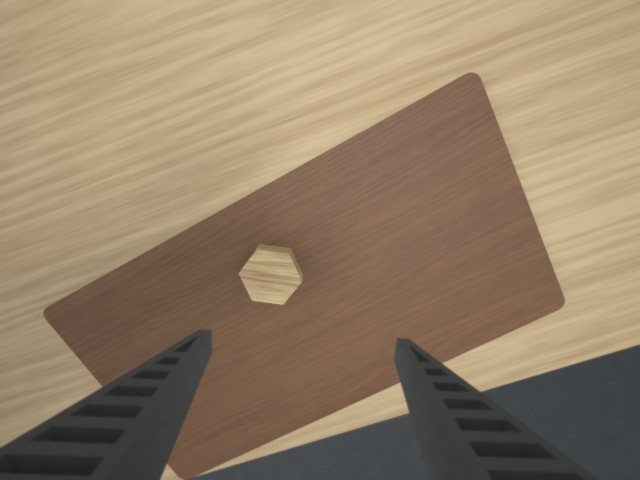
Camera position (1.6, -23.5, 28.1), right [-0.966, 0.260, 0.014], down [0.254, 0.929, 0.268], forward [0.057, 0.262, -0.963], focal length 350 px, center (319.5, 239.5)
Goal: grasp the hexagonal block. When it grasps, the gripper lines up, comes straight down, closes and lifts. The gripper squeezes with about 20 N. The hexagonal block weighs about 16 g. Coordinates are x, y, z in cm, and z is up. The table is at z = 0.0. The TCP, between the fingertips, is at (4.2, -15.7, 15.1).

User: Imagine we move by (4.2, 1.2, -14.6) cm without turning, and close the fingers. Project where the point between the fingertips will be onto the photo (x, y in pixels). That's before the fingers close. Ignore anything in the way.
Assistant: (265, 272)

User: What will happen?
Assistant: It's held firmly, and lifts cleanly.

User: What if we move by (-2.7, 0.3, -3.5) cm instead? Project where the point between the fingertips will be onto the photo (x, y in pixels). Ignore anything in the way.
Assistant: (358, 299)

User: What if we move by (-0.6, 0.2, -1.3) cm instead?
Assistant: (318, 330)

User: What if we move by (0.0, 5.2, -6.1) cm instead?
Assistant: (329, 361)
